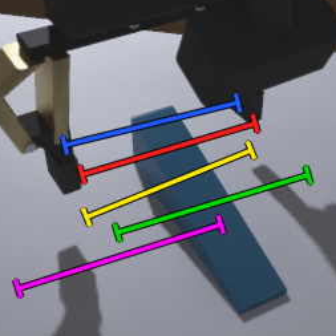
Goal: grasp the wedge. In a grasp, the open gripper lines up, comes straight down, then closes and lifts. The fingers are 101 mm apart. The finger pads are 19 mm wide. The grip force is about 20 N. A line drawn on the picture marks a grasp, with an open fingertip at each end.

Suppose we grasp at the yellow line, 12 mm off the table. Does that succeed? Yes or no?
Yes
